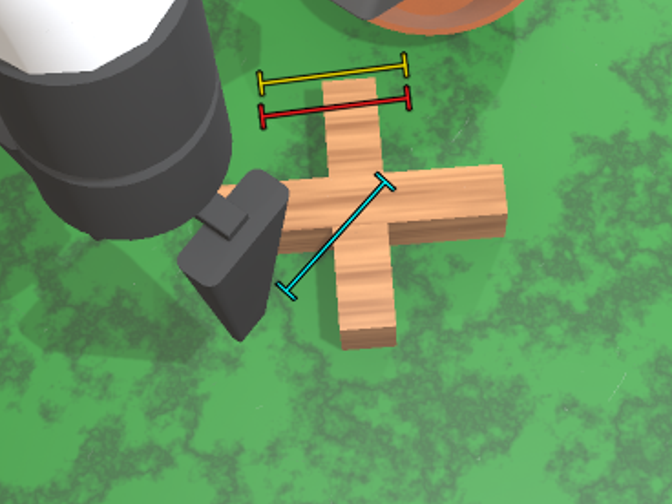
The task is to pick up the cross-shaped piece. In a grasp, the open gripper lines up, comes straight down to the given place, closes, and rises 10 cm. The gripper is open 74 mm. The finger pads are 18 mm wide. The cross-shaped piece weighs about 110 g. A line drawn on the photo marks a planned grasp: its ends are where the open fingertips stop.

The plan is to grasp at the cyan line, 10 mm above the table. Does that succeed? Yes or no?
No
